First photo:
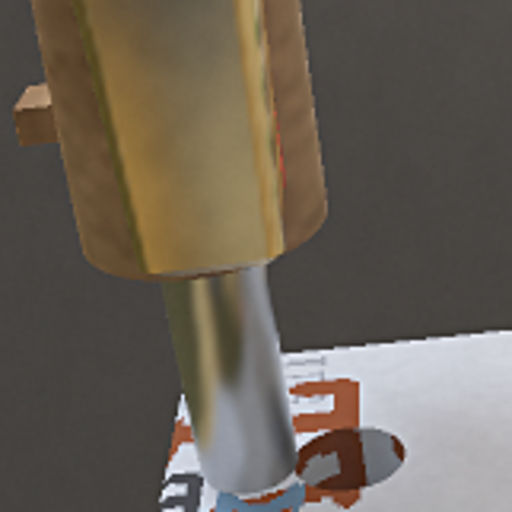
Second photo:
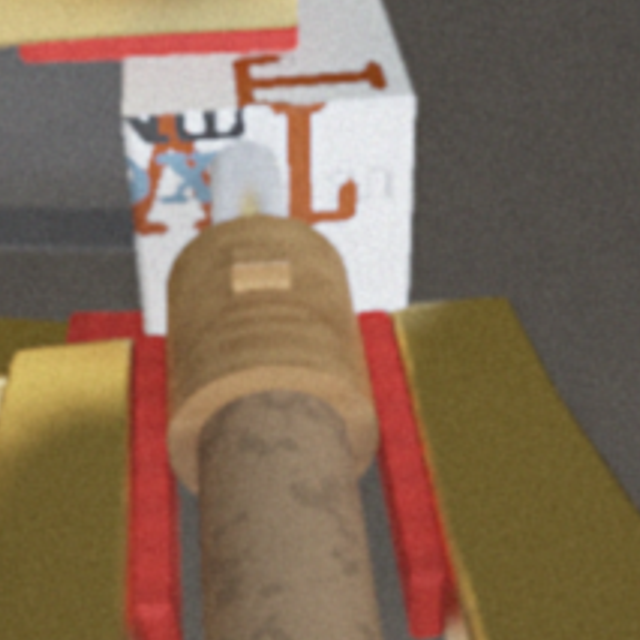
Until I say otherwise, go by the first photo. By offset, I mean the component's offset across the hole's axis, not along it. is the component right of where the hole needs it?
no
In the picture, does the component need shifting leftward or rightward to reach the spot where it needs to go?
It needs shifting rightward.
